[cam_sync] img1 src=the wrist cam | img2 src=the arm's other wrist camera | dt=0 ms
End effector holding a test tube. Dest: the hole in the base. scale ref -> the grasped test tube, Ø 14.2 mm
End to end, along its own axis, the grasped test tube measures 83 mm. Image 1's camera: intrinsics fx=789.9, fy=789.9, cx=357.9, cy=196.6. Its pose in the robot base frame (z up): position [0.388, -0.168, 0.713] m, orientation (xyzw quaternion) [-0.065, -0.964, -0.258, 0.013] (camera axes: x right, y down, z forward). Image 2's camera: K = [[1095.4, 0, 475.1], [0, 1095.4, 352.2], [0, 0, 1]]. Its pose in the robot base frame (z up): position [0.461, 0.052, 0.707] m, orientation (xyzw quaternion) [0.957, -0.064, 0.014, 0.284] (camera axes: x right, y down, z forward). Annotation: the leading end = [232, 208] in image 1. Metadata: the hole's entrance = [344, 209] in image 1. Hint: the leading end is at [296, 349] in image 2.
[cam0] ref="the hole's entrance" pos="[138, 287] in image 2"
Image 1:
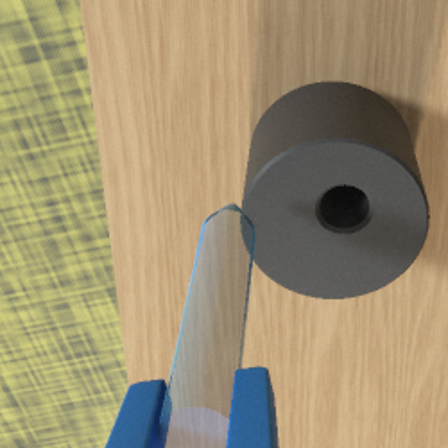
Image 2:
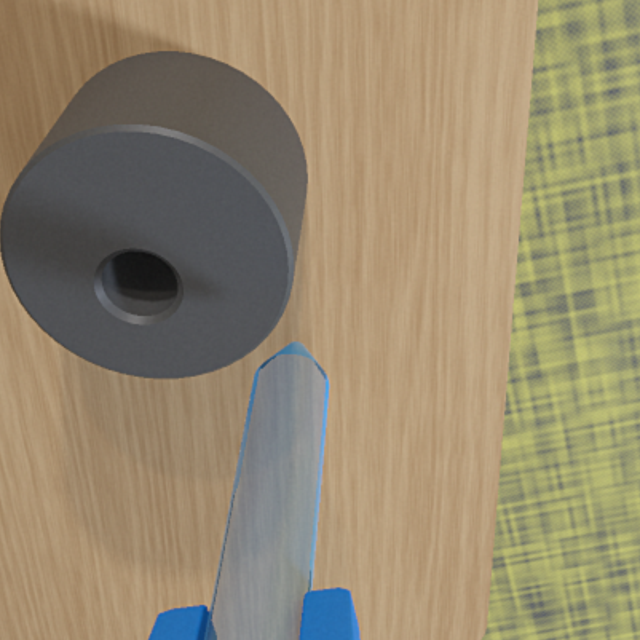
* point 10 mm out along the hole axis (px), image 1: [346, 227]
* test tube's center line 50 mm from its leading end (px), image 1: [214, 323]
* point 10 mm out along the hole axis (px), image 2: [128, 312]
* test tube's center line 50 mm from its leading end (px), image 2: [273, 519]
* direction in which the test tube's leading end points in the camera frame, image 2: [-0.06, -0.54, 0.84]
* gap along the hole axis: 11.8 mm
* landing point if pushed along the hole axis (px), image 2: [300, 318]
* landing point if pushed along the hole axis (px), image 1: [235, 187]
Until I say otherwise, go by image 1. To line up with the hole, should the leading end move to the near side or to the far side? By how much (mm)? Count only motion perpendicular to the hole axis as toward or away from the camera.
far side, 6.0 mm
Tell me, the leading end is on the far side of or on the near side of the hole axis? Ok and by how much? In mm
near side, 6.0 mm
